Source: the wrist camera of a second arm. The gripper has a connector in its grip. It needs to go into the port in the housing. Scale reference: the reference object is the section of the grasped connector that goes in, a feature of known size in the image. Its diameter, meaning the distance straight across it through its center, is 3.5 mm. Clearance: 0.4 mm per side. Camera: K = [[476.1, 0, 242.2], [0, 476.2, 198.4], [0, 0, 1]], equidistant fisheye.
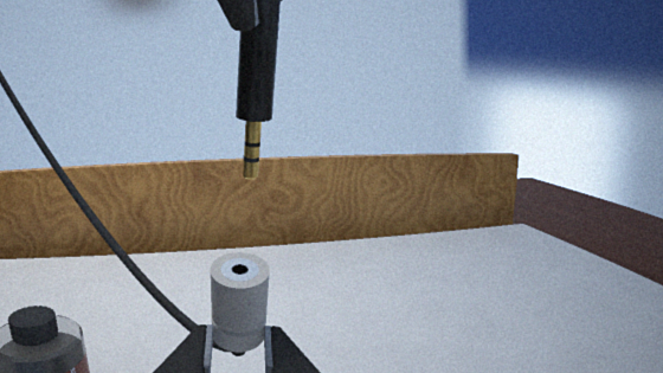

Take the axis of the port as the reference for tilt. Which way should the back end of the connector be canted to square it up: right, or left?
It should be canted left.
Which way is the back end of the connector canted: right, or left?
It's canted right.
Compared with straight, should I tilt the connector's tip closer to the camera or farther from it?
Farther from the camera.
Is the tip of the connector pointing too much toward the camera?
Yes
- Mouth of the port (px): (239, 269)
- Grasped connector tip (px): (250, 177)
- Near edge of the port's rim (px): (239, 274)
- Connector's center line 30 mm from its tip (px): (258, 42)
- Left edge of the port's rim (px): (231, 269)
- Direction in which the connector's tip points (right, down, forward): [-0.05, 0.91, 0.42]
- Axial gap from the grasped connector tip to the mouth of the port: 25.7 mm
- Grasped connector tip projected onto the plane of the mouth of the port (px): (247, 269)
